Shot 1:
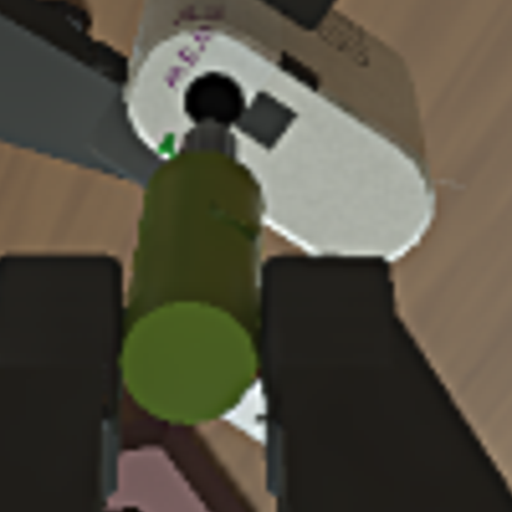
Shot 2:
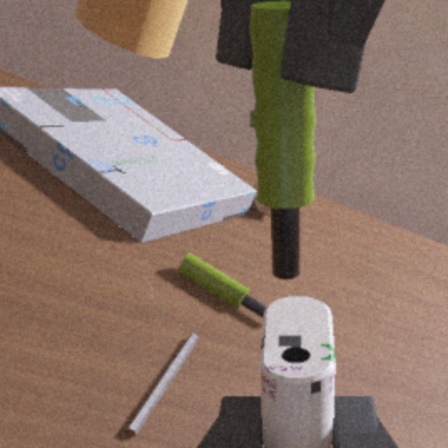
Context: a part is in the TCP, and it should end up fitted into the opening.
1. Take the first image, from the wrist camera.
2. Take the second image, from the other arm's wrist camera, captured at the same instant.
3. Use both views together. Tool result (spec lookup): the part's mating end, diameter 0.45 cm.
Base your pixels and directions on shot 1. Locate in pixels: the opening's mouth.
[214, 101]
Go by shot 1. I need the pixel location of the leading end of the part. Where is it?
[209, 147]
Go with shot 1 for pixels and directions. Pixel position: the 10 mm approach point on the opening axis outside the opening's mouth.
[210, 141]
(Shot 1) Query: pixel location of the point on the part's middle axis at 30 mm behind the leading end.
[193, 308]
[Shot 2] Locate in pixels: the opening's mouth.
[295, 355]
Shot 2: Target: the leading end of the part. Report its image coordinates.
[286, 273]
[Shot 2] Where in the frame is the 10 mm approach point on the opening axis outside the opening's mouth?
[295, 304]
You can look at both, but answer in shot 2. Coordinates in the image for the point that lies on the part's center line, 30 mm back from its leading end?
[283, 71]
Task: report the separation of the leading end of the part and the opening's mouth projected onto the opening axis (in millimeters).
16.2 mm
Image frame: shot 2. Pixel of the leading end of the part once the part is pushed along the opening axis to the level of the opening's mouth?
[287, 357]
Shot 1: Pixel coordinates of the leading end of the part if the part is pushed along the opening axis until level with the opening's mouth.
[215, 81]
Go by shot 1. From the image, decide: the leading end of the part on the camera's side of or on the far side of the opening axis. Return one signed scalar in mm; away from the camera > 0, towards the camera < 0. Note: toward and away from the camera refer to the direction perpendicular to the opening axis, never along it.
-1.7
